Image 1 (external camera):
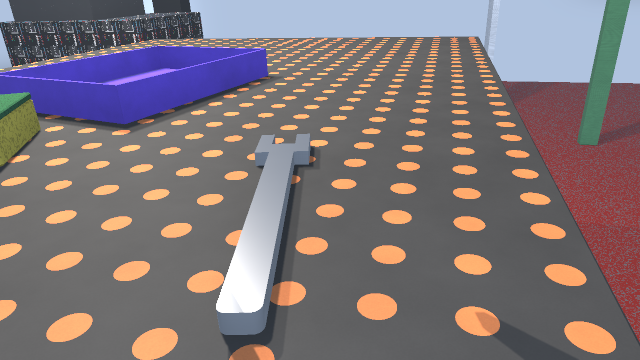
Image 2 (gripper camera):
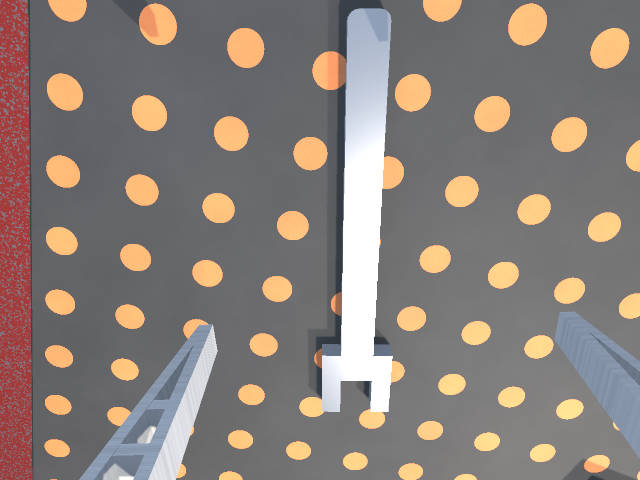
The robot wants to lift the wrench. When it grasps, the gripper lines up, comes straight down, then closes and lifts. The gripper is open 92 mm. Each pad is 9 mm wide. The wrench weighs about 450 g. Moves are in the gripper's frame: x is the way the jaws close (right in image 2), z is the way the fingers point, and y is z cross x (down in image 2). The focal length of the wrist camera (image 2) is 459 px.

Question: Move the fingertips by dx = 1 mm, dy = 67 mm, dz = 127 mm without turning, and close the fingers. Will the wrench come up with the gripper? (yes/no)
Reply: yes

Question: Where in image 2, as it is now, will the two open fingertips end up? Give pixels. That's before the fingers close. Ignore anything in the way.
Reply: (280, 301) and (439, 295)

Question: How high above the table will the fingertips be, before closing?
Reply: 5 mm

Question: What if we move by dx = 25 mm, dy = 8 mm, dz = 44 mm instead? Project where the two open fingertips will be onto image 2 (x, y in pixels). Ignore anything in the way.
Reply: (312, 282) and (567, 272)

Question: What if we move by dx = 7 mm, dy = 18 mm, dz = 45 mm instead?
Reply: (265, 304) and (511, 295)

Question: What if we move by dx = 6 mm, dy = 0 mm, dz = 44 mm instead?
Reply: (257, 263) and (515, 253)

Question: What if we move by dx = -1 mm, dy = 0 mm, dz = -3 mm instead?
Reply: (208, 345) and (558, 333)

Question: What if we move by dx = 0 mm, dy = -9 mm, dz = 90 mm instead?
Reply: (256, 198) and (465, 189)

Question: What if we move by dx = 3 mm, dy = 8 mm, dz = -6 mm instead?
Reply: (227, 374) and (575, 363)

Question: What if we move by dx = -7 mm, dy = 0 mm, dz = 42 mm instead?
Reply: (220, 268) and (481, 258)
